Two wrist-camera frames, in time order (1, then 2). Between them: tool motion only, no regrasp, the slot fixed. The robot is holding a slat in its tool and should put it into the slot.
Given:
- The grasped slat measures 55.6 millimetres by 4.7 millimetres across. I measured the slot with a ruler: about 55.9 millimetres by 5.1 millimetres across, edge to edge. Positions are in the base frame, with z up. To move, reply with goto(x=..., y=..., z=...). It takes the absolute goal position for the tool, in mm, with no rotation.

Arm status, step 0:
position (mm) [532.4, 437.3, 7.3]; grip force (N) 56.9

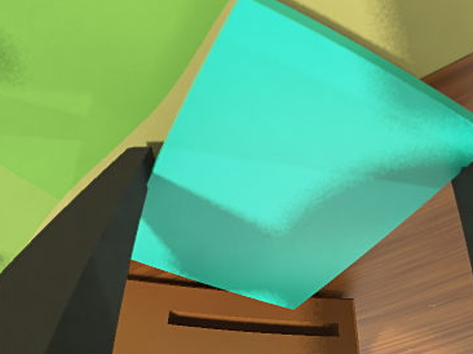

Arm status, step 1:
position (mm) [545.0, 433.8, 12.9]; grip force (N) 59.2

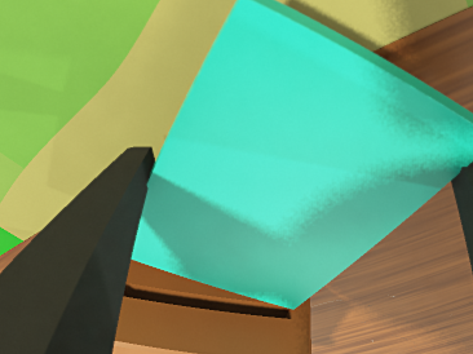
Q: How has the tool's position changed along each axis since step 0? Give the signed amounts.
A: [12.6, -3.5, 5.6]
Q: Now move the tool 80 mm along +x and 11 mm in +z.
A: goto(x=625.0, y=433.8, z=23.9)
